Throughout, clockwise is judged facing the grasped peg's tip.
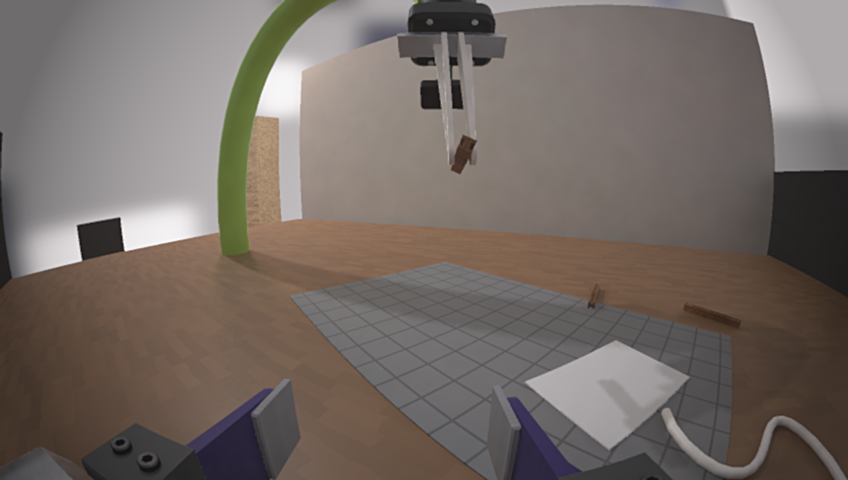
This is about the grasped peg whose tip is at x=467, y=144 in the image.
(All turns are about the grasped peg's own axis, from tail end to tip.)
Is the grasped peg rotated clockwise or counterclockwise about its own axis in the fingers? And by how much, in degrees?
clockwise, 24°
